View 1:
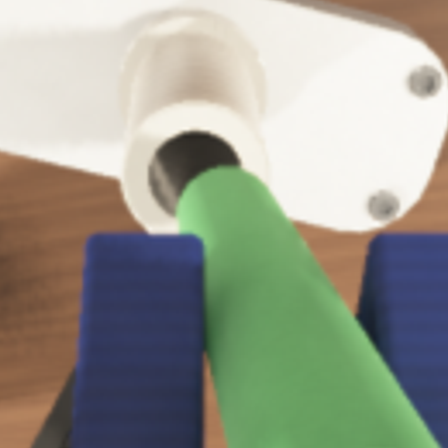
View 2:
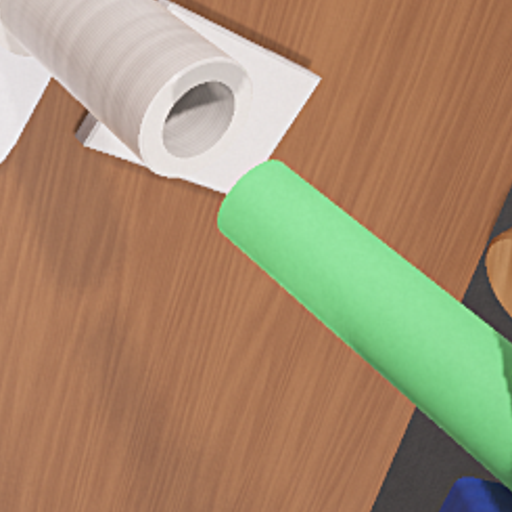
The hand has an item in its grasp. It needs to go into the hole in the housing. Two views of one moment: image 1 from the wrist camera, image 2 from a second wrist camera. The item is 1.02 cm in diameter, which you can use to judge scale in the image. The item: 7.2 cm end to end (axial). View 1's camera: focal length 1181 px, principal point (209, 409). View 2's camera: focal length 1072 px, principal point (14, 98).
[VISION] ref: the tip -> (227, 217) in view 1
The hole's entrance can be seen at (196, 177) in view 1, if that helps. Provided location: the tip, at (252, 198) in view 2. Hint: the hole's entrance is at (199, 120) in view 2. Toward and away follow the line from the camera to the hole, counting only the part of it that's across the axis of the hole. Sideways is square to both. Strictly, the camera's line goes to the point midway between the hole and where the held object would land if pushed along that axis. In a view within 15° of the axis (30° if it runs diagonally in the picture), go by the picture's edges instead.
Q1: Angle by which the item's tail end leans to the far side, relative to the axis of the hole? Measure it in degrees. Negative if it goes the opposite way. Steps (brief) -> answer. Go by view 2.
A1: If it were straight, the item would be seen about 55° from end-on
It's seen about 63° from end-on
Its tail end leans 63 - 55 = 8° to the far side, so its tip points to the near side
Answer: 8
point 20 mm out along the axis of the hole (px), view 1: (198, 242)
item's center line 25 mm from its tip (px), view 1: (254, 282)
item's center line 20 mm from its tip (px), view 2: (393, 316)
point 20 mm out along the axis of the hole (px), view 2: (311, 215)
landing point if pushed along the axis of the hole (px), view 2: (188, 142)
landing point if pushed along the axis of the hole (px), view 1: (223, 180)
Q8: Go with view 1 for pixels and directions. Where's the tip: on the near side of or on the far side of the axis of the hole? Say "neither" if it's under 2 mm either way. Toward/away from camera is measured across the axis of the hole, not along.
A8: neither
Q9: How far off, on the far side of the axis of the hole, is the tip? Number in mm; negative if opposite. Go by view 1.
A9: 0.6
